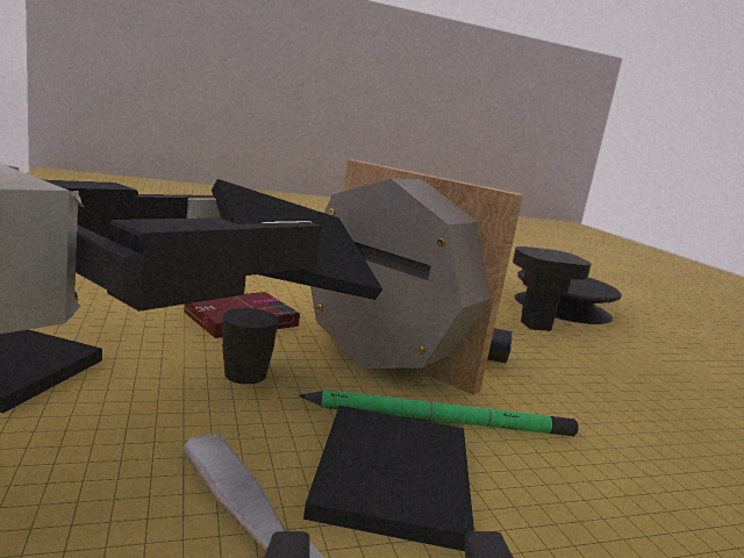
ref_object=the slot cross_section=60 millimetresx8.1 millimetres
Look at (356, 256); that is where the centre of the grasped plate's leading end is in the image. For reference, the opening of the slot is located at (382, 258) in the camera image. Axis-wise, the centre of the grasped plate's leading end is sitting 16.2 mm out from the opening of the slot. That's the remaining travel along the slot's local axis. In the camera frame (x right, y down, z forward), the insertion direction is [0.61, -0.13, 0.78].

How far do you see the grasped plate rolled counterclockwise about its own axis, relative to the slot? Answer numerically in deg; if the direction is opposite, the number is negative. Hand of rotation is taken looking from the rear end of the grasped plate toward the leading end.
-25.7

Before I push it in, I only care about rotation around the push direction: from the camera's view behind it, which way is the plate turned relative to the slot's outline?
Clockwise

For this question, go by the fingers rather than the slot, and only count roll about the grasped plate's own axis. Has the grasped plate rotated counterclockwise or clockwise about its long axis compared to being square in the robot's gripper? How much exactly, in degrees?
clockwise, 27.8 deg

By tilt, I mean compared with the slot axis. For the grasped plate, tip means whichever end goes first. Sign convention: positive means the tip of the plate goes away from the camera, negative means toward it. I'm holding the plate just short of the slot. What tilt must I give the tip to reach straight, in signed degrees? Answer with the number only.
10.2

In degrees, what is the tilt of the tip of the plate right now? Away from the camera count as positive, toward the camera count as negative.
-10.2°

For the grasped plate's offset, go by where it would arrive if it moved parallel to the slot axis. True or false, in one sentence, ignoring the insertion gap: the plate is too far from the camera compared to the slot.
True, it is too far from the camera.

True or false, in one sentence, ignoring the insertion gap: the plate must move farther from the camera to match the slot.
False, it must not move farther from the camera.

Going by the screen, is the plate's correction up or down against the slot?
The correction is down on the screen.

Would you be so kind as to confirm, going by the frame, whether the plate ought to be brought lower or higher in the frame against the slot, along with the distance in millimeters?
Lower, 2.9 mm
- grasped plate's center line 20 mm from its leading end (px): (325, 247)
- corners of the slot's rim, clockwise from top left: (340, 237), (430, 265), (428, 280), (339, 251)
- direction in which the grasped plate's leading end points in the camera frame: [0.75, 0.18, 0.64]
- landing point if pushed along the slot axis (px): (375, 253)
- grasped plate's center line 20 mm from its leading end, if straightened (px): (330, 260)
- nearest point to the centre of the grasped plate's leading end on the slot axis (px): (363, 261)
